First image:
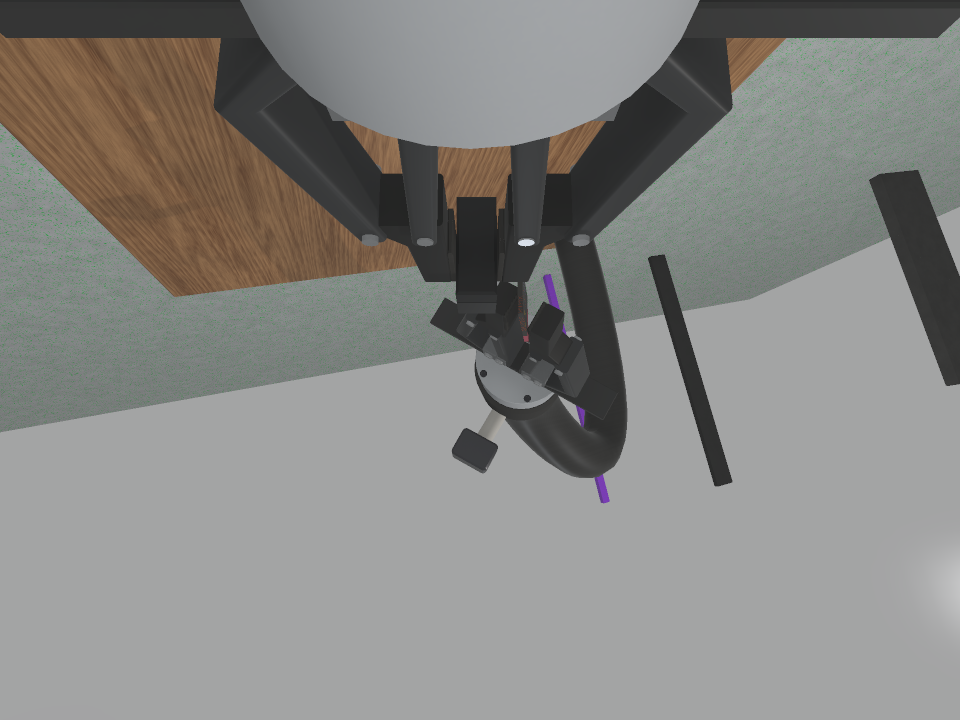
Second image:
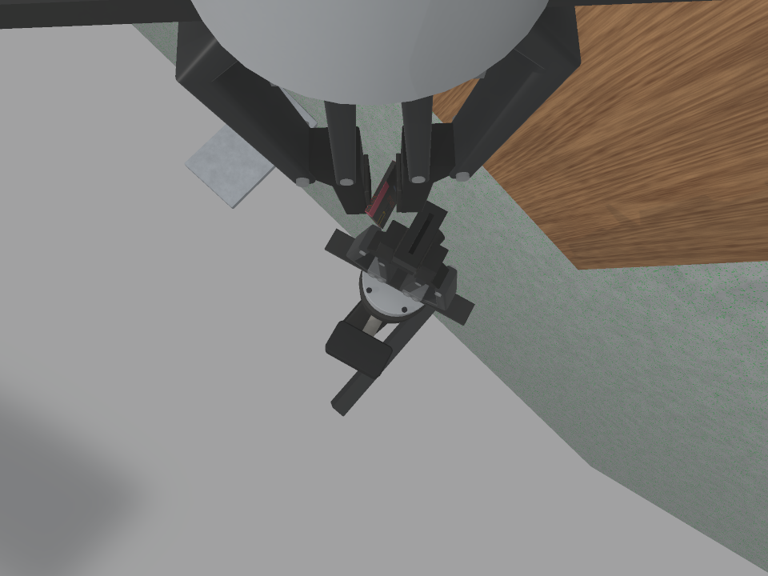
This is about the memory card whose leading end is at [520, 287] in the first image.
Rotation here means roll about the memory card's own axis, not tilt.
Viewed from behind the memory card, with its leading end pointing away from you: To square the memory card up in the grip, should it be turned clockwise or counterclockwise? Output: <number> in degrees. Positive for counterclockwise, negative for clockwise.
31

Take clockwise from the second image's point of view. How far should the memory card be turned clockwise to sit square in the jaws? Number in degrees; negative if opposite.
-31

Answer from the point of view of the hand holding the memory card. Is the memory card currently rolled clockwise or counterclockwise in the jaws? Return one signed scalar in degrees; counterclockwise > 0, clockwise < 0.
-31
